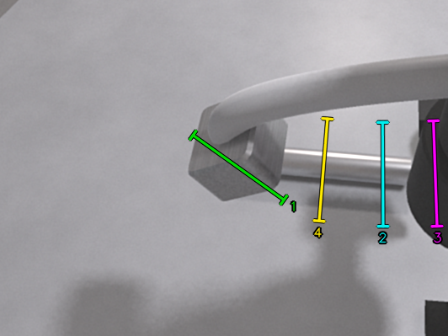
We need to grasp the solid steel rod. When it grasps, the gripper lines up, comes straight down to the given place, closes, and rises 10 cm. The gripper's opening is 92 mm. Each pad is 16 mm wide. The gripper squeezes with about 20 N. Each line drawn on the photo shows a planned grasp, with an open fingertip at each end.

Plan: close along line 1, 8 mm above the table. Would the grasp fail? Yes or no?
Yes
